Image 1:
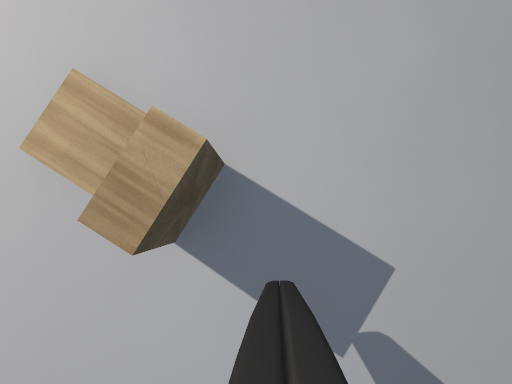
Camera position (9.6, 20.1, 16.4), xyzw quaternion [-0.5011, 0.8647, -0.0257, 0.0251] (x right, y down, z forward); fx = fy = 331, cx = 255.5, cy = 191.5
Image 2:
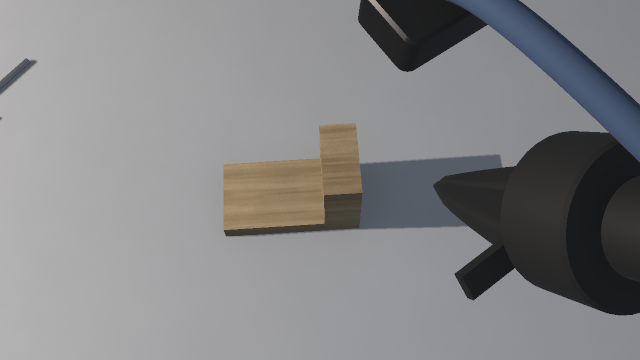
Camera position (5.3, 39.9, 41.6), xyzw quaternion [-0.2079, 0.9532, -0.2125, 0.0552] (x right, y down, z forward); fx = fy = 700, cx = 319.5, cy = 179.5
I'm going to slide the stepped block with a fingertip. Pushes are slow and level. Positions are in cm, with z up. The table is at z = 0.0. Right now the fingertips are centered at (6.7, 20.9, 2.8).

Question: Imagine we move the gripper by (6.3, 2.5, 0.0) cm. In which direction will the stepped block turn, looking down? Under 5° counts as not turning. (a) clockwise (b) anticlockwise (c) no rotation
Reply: c
